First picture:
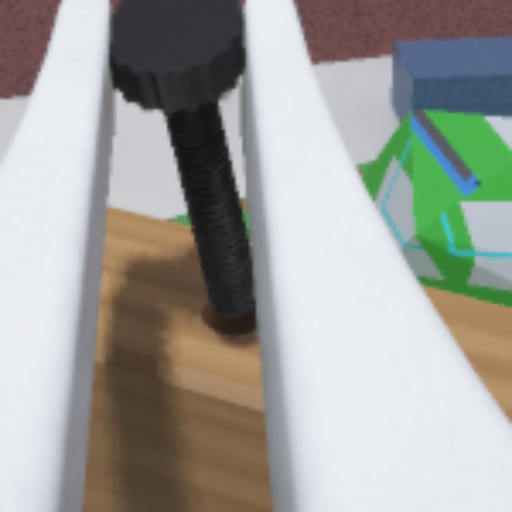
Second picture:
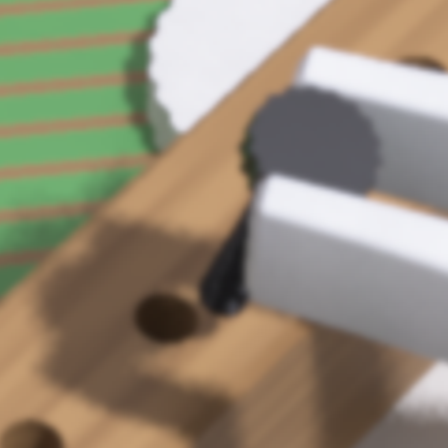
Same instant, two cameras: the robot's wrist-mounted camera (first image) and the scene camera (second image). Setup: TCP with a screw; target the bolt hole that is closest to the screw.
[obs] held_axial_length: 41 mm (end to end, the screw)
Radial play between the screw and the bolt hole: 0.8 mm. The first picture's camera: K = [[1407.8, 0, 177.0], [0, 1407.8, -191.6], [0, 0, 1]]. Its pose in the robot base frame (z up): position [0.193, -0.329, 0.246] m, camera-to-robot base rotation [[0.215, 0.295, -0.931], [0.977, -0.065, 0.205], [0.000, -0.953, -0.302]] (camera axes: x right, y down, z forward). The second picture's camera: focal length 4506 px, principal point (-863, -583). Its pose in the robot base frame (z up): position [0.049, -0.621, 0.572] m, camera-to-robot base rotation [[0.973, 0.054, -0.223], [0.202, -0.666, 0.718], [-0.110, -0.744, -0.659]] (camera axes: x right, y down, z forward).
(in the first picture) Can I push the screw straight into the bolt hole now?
No. Swing the screw's top 9.3 deg right and 14.7 deg away from the camera, pivoting on its lower end. Move the screw 6 mm away from the camera. Then push it straight in.
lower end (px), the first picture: (235, 297)
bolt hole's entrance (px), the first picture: (232, 315)
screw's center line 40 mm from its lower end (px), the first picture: (174, 34)
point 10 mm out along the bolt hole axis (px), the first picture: (233, 243)
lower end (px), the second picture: (221, 295)
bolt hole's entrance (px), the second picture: (166, 318)
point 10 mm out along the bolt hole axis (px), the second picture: (169, 265)
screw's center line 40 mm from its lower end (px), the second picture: (313, 149)
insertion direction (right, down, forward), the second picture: [0.11, 0.74, 0.66]
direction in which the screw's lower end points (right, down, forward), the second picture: [-0.04, 0.55, 0.83]
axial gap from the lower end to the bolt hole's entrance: 7 mm
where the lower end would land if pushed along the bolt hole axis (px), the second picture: (218, 333)
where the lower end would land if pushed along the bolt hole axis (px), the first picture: (234, 349)
